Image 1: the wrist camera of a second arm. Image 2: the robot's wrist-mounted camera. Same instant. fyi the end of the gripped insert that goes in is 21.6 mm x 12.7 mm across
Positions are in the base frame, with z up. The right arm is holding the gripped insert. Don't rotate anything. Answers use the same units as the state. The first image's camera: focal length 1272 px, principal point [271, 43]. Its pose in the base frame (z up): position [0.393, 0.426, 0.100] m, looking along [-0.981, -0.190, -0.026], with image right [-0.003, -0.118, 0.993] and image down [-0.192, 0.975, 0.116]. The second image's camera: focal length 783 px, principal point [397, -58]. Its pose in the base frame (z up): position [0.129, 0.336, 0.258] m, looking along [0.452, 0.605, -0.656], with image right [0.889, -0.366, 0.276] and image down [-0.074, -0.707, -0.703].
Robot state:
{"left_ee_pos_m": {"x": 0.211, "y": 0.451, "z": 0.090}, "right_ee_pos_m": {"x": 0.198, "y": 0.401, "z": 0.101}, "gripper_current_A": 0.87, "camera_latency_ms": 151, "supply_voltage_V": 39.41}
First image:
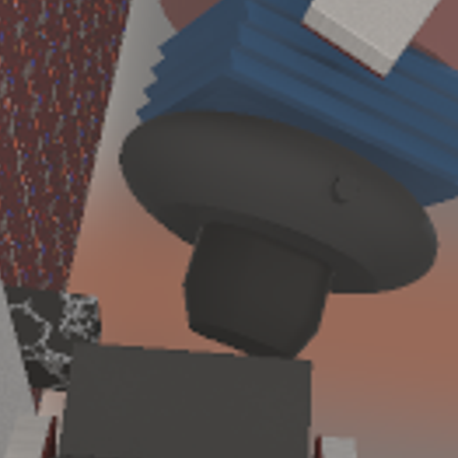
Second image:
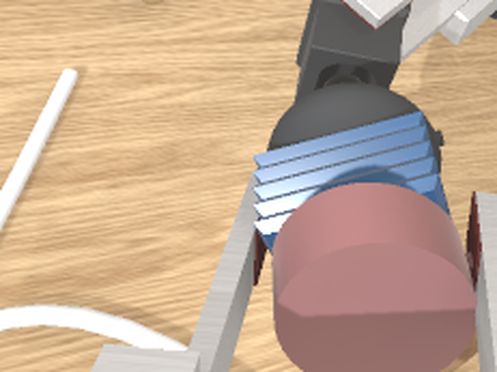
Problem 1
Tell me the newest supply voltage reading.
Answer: 39.41 V
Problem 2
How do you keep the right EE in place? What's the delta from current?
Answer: {"x": 0.000, "y": 0.000, "z": 0.000}
